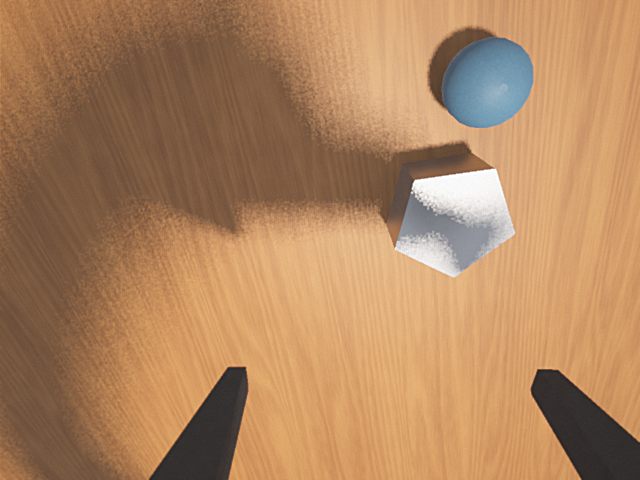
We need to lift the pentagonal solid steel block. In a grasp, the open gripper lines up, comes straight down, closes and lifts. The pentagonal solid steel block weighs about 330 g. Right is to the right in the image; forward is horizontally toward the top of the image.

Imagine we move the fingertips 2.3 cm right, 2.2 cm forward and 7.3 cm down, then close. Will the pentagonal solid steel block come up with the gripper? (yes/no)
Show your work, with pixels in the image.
Open fingertips: (320, 222) and (516, 223)
Their height above the table: 0.6 cm
Way in: clear.
The fingers overlap it by 2.0 cm from their tips.
Width at the pads: 4.9 cm
Once gripped, the pads press on it head-on.
Weight: about 330 g
Center of mass: (445, 212), 0.8 cm horizontally from the middle of where it's gripped
The pads can hold that.
Answer: yes
